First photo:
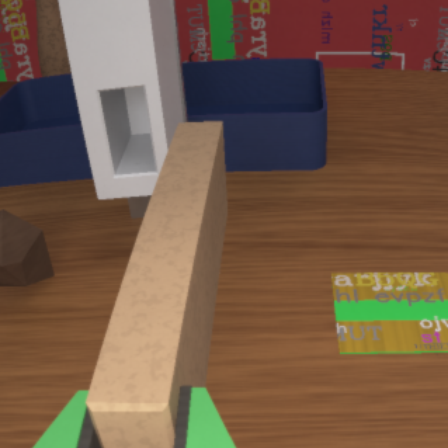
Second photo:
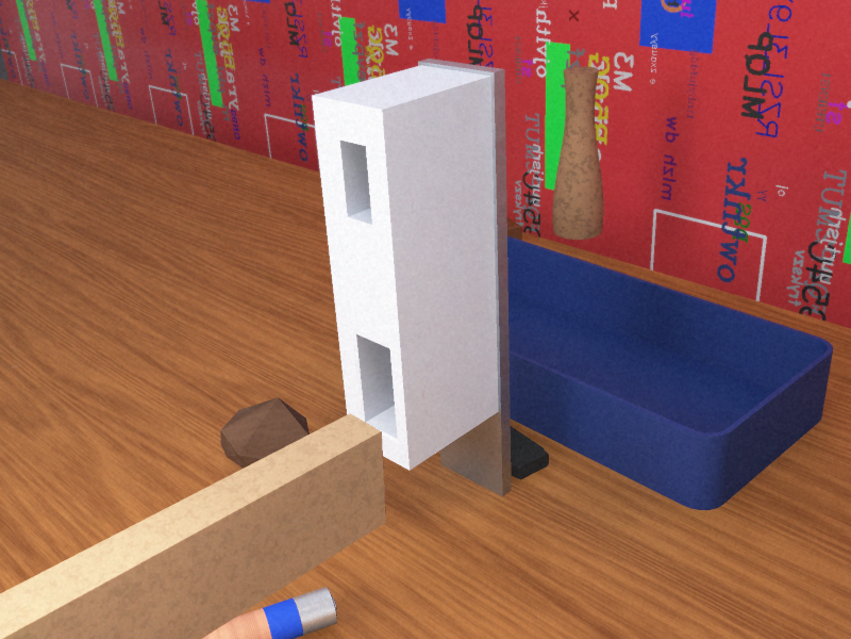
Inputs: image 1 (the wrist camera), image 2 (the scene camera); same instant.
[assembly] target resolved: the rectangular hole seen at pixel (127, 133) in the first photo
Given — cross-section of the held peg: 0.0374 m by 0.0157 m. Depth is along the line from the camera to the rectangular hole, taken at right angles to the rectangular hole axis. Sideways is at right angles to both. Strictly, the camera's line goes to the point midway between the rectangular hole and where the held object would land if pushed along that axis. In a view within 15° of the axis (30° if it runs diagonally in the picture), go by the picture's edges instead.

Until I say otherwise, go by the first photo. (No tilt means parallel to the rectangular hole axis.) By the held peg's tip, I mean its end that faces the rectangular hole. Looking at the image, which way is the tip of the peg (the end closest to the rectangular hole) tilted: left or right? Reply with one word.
right

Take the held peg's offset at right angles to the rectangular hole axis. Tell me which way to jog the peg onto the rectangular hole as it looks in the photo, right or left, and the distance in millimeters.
Left, 33.0 millimeters

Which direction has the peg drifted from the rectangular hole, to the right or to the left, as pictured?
It has drifted to the right.

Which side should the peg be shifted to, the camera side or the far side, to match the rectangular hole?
The far side, 12.7 mm.
